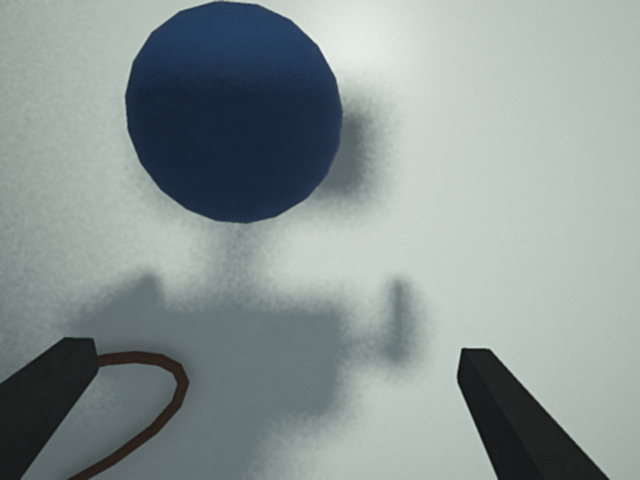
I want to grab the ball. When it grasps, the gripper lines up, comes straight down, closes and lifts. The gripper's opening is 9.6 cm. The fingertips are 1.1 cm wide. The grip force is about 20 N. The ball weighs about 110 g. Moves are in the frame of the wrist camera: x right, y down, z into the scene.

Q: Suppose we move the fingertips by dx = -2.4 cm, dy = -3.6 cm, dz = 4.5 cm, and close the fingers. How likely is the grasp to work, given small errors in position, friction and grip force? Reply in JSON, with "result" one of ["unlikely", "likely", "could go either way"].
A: {"result": "unlikely"}

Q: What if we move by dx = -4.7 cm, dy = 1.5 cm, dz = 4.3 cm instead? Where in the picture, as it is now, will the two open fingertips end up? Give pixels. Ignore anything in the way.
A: [33, 360] and [292, 367]

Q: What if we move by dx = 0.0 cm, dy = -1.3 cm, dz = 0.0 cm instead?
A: [96, 302] and [458, 311]

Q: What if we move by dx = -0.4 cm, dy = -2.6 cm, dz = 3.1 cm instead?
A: [135, 252] and [415, 260]

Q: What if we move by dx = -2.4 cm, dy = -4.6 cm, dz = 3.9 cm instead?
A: [89, 196] and [354, 203]

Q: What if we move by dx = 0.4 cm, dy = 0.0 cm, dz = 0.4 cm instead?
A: [121, 348] and [468, 357]
